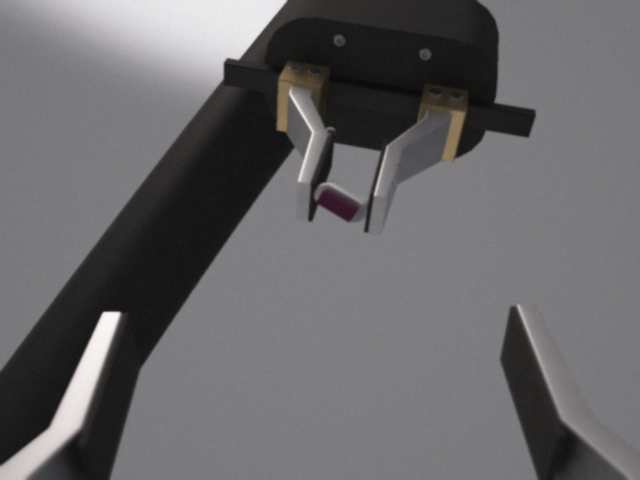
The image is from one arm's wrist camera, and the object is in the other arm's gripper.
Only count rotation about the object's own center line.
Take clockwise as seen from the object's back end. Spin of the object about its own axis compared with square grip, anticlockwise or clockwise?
anticlockwise

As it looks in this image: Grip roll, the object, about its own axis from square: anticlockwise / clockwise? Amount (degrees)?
clockwise, 20°
